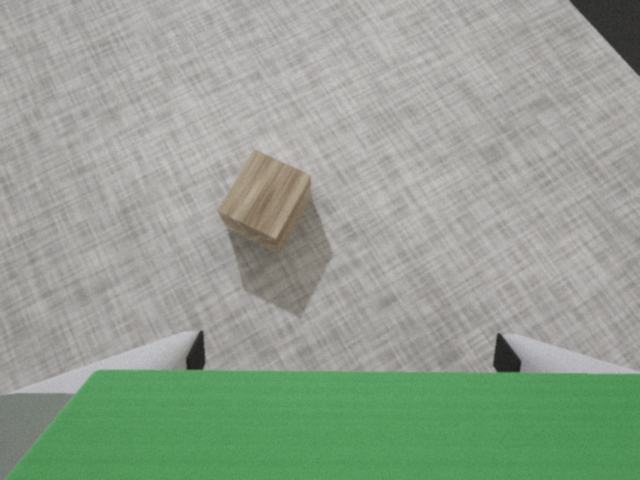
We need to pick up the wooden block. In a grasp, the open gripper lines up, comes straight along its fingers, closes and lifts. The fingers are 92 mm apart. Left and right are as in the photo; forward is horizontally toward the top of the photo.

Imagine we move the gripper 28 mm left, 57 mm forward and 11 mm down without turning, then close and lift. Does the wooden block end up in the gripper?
Yes

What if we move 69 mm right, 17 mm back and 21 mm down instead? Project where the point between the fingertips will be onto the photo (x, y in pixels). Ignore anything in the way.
(544, 402)

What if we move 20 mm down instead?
(346, 352)

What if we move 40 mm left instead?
(224, 347)

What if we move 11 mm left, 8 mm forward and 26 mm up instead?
(316, 310)

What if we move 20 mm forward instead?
(347, 286)
